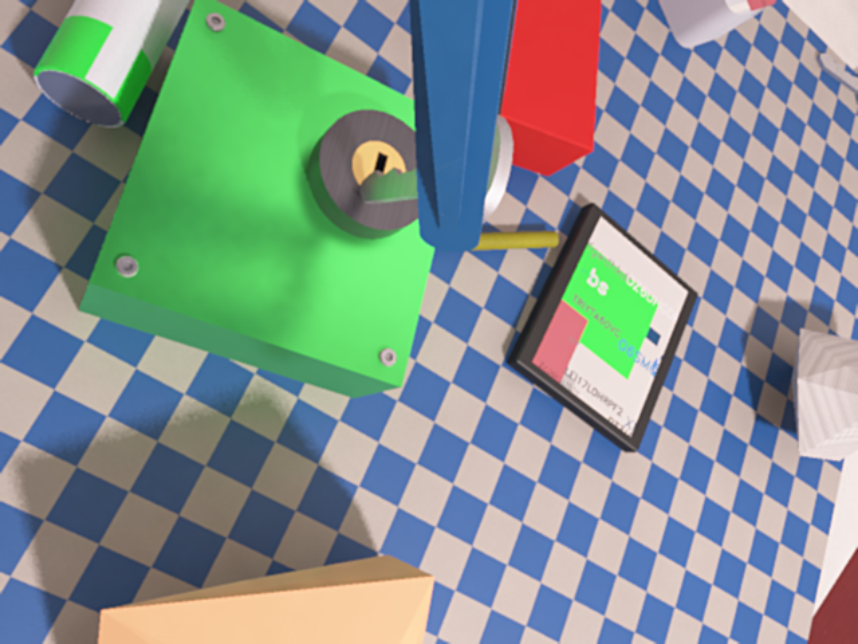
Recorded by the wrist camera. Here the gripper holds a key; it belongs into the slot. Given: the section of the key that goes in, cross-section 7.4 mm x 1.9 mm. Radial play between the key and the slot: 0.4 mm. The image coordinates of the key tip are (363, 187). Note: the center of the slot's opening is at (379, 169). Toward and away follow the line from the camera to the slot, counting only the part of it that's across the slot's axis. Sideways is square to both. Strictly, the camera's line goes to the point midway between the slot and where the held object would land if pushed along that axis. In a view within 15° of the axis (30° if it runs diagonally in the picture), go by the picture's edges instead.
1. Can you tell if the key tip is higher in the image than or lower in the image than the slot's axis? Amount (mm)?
1.0 mm lower
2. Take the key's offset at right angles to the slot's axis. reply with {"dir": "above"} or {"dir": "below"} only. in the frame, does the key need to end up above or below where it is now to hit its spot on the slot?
{"dir": "above"}
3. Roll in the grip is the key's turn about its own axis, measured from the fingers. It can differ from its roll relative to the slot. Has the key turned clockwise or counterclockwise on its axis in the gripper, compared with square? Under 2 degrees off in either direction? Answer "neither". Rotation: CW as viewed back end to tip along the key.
counterclockwise
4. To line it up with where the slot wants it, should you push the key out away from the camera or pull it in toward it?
Push out
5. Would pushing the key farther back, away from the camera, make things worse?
No
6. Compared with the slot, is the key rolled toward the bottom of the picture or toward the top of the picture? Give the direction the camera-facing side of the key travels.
down
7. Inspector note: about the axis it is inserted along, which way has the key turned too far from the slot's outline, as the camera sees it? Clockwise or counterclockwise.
counterclockwise
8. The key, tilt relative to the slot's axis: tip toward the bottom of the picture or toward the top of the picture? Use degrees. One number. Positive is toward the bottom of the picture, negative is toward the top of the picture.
-14.3
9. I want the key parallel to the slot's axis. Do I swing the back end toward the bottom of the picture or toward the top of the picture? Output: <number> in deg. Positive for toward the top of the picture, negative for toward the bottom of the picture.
14.3
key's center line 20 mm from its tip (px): (412, 180)
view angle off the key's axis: 30.2 degrees
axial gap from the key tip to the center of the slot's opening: 1.0 mm
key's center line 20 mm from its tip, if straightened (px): (402, 156)
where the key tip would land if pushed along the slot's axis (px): (362, 189)
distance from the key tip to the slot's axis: 7.0 mm
